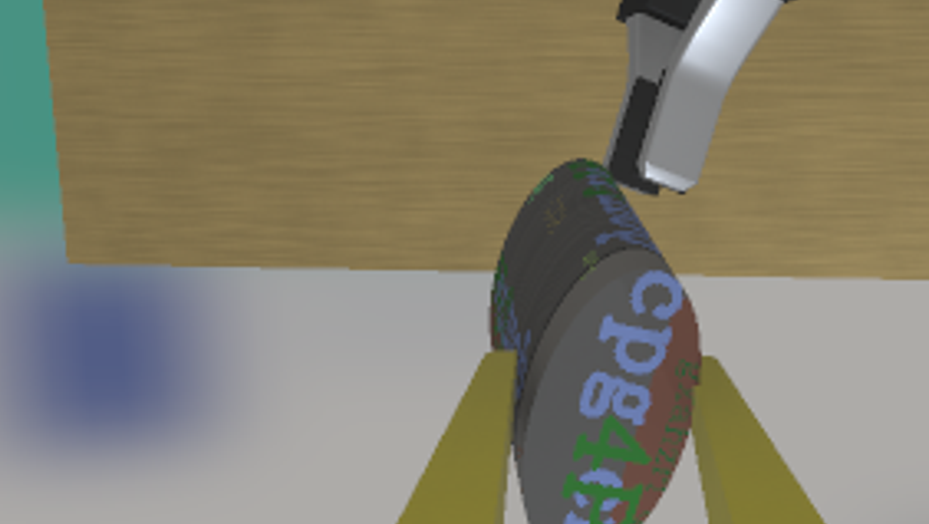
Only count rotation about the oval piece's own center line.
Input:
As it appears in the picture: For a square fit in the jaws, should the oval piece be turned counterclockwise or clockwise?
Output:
counterclockwise

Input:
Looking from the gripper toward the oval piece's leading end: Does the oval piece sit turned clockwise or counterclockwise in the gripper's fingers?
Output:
clockwise
